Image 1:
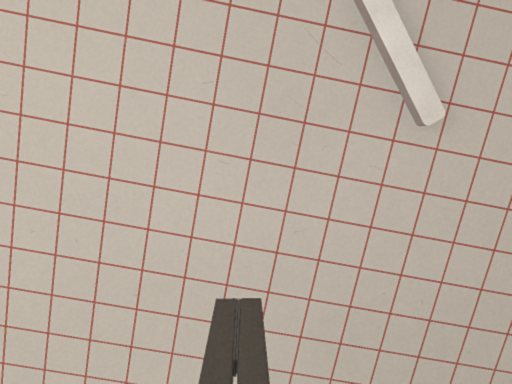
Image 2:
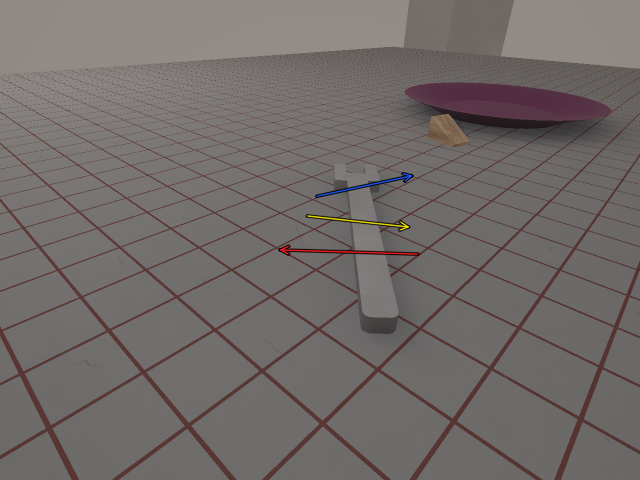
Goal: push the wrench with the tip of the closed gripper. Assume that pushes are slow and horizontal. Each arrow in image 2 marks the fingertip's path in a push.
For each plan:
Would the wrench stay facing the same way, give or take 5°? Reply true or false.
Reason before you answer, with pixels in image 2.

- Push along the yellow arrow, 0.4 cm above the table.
Center of mass: [361, 215]
Path: [307, 215] to [408, 226]
Looking along the push, its line passes 0.8 cm right of the center of mass.
Pushing on the right turns it counterclockwise.
Answer: false
